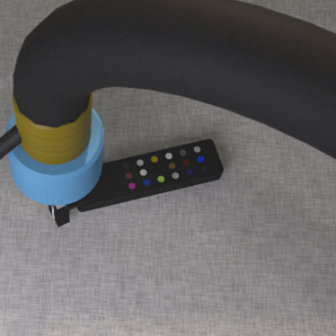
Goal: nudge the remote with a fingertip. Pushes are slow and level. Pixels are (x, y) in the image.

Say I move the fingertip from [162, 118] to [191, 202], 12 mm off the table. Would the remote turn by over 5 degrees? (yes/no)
yes
